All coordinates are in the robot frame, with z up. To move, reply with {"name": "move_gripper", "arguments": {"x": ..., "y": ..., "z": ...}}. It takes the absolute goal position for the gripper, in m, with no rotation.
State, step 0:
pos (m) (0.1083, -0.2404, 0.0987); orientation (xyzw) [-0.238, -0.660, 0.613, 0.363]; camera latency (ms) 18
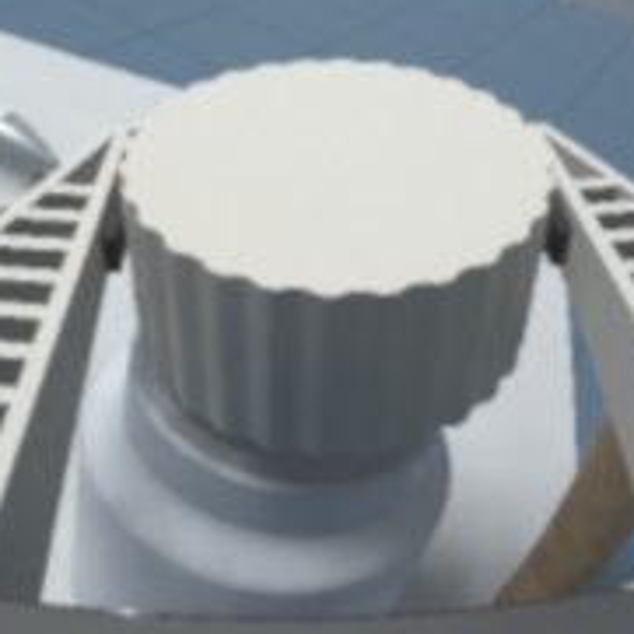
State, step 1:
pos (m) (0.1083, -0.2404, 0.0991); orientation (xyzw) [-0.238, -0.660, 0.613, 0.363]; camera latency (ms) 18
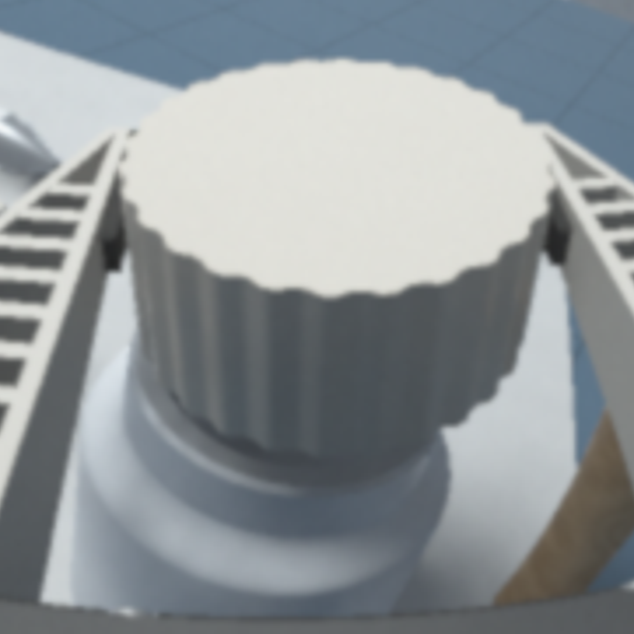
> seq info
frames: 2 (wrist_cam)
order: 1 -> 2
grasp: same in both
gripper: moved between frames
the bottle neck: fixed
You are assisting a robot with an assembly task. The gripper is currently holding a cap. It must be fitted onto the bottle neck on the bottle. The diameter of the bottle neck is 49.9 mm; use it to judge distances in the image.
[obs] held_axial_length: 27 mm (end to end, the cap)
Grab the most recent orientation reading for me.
[-0.238, -0.660, 0.613, 0.363]
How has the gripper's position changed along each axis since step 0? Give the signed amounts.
(0.0000, 0.0000, 0.0004)
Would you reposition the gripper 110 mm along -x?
{"name": "move_gripper", "arguments": {"x": -0.0017, "y": -0.2404, "z": 0.0991}}
